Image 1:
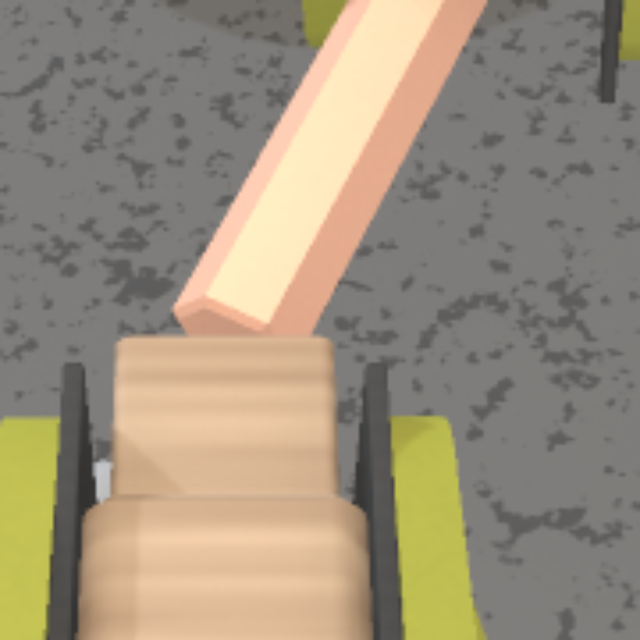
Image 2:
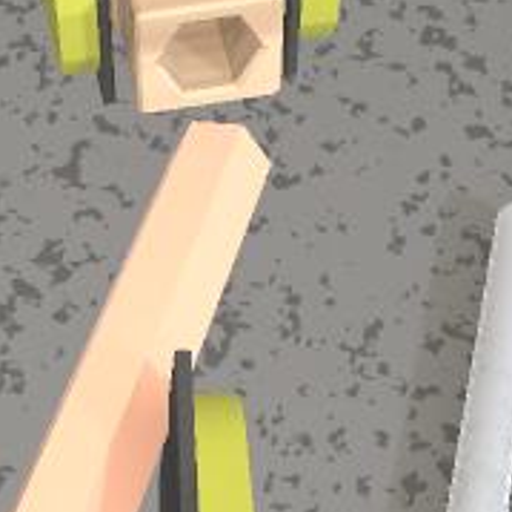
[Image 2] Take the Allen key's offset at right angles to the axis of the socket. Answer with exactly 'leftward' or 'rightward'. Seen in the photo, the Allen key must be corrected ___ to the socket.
rightward
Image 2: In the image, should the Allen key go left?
No
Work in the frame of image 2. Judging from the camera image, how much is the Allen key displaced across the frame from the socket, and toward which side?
1 mm toward the left
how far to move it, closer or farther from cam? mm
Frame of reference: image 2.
closer, 5 mm
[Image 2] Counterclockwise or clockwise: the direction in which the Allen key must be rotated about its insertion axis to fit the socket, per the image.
clockwise
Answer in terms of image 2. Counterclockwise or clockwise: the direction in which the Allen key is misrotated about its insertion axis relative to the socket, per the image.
counterclockwise
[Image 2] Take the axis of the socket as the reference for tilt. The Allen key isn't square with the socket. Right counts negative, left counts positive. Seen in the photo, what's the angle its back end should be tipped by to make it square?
-24°
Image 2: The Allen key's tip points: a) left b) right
b
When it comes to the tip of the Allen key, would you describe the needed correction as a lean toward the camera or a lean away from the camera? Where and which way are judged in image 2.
Toward
